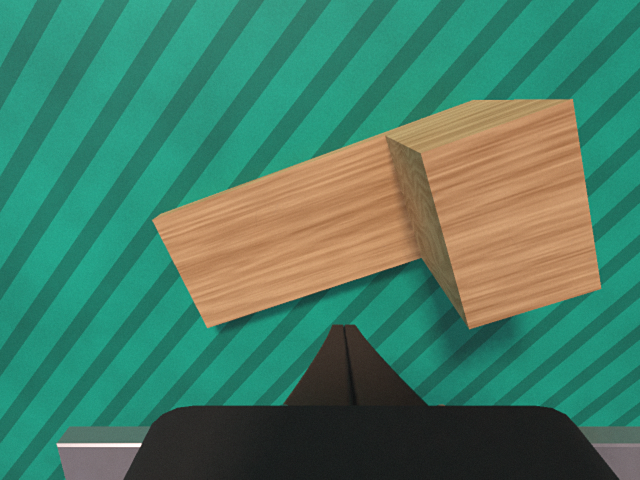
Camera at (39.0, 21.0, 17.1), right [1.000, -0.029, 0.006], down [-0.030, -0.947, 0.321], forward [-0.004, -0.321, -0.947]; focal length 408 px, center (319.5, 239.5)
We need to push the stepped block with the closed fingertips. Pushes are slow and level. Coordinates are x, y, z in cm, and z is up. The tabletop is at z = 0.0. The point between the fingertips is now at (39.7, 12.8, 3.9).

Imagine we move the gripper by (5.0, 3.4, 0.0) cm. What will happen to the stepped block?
It slides, and turns counterclockwise by about 30° (seen from above).
